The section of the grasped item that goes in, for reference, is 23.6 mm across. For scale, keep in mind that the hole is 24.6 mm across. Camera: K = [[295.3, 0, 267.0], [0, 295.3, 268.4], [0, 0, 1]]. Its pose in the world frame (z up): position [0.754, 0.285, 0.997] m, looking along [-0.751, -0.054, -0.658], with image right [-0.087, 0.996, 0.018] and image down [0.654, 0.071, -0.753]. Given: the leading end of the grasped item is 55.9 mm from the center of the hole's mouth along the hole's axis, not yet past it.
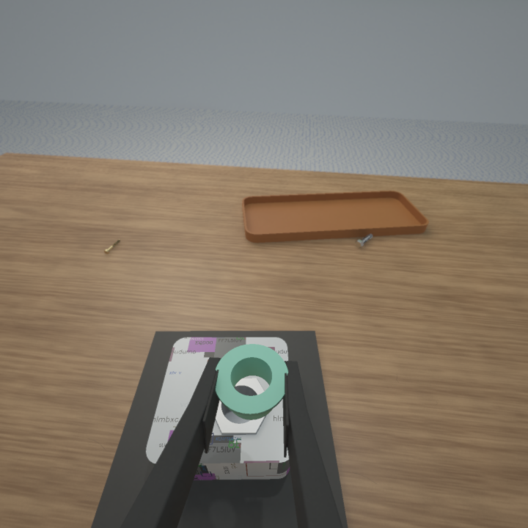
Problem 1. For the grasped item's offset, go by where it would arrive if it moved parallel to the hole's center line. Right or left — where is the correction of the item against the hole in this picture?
Left

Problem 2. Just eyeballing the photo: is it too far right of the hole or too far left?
It's too far right.
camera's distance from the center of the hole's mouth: 20.8 cm

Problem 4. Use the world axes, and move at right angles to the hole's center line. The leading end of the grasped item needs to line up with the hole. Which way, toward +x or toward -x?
-x
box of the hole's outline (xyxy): [221, 385, 259, 423]

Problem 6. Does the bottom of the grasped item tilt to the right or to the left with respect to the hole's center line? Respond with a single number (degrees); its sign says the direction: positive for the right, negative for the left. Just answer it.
0
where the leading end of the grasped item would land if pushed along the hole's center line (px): [253, 438]
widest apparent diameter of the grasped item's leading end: 51 px
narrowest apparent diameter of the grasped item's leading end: 49 px
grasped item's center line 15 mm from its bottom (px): [251, 376]
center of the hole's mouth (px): [240, 403]
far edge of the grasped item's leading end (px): [250, 370]

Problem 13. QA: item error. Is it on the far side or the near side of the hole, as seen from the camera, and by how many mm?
Near side, 21.6 mm

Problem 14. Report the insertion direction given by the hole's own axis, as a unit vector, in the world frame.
[0.00, 0.00, -1.00]

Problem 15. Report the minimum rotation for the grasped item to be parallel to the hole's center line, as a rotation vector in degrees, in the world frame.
[0, 0, 0]
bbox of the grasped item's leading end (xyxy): [226, 370, 277, 419]
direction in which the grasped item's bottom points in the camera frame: [-0.02, 0.75, 0.66]
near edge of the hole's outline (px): [241, 423]
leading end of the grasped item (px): [252, 393]
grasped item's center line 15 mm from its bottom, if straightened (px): [251, 376]

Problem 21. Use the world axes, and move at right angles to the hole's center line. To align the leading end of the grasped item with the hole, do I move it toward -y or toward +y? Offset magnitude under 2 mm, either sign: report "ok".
-y

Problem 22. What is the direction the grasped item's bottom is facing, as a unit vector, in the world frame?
[0.00, 0.00, -1.00]
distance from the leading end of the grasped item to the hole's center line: 22.5 mm
